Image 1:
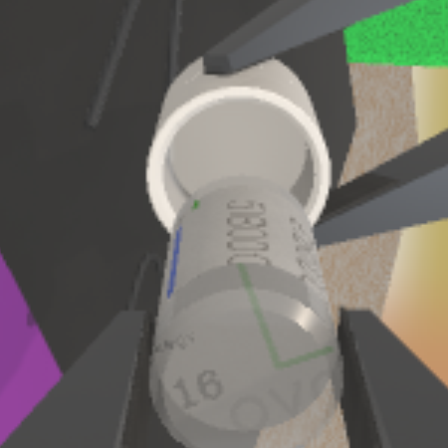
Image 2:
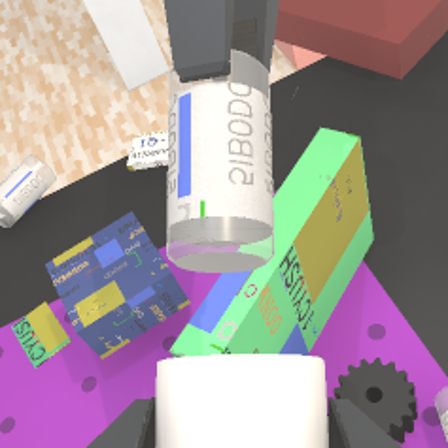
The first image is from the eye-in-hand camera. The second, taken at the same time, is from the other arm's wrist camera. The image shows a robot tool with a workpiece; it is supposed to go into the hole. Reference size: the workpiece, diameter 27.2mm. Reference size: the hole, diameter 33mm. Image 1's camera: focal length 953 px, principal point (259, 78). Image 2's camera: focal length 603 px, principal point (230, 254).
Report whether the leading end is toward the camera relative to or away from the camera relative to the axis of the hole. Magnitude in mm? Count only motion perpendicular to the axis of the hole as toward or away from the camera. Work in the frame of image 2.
1.0 mm away
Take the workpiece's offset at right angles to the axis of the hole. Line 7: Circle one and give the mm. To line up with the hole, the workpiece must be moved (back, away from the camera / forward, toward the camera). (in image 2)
Forward, toward the camera, 1.0 mm
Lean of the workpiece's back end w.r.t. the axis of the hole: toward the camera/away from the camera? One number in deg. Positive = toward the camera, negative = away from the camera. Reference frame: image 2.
0
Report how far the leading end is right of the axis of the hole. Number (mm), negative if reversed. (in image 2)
-4.4
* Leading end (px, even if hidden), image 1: (241, 239)
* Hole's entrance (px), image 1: (238, 176)
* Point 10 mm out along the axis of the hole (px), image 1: (239, 192)
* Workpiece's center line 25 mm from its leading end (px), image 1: (243, 296)
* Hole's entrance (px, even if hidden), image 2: (240, 361)
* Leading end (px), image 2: (220, 263)
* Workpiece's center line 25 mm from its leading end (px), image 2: (220, 170)
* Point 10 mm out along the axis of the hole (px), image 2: (239, 319)
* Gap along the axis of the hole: 24.6 mm
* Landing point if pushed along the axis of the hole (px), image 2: (222, 361)
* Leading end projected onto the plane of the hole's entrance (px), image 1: (240, 196)
